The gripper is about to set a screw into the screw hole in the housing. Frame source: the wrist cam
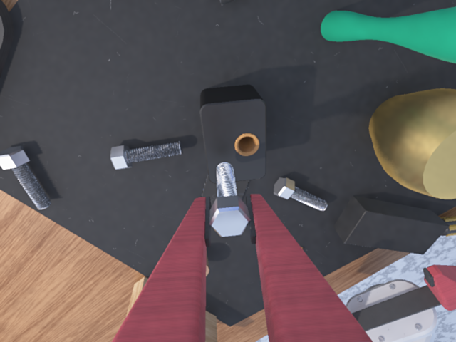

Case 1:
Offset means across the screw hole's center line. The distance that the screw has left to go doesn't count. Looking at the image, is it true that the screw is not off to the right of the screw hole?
Yes

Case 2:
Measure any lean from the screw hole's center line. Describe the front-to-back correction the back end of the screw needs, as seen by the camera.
Leaning away from the camera

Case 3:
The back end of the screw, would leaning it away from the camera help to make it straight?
Yes

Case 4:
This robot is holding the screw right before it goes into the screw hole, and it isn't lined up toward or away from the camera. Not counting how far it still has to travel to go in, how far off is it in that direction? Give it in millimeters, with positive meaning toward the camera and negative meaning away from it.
-8.1 mm
